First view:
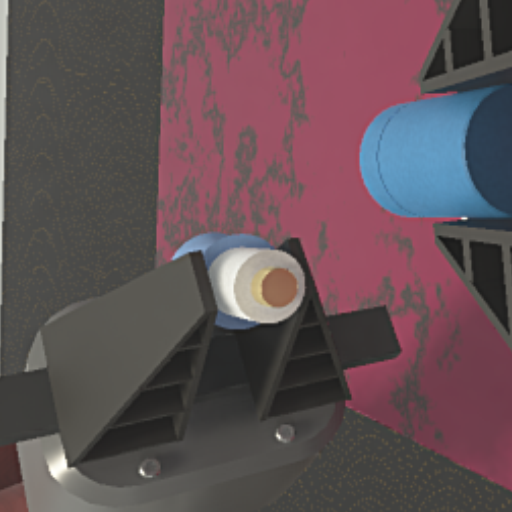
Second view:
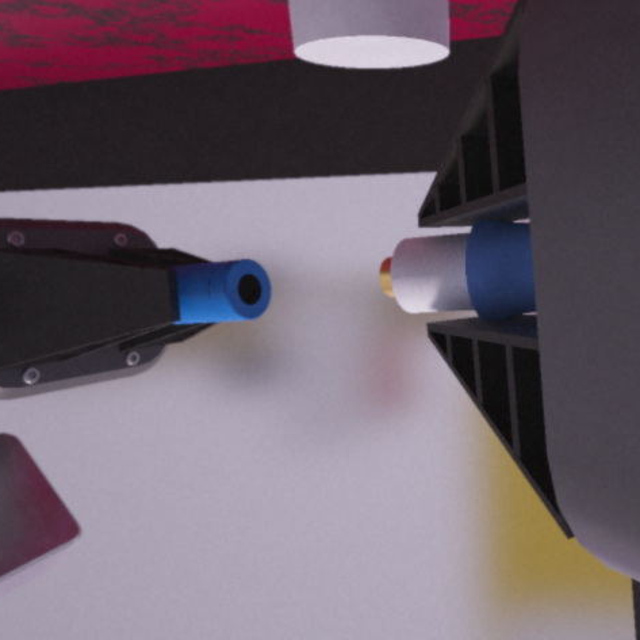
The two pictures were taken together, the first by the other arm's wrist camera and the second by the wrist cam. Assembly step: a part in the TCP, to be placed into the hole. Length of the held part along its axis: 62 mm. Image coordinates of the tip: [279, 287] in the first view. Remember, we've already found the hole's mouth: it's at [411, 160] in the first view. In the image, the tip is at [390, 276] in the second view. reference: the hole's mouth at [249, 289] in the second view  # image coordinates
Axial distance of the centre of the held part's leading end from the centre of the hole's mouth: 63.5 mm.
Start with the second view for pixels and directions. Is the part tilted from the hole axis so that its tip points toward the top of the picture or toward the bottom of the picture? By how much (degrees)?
1° up

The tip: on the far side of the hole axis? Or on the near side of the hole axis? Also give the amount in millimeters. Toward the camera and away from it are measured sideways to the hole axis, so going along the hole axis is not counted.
24 mm to the near side

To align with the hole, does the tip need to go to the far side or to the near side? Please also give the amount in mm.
24 mm to the far side
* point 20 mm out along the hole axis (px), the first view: [355, 165]
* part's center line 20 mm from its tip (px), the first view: [246, 282]
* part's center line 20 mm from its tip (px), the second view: [474, 271]
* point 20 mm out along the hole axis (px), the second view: [305, 285]
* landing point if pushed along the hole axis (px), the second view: [177, 293]
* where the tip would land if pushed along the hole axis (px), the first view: [428, 314]

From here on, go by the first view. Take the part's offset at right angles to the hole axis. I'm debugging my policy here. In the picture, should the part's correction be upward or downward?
Upward

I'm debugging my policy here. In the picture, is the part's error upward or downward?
Downward
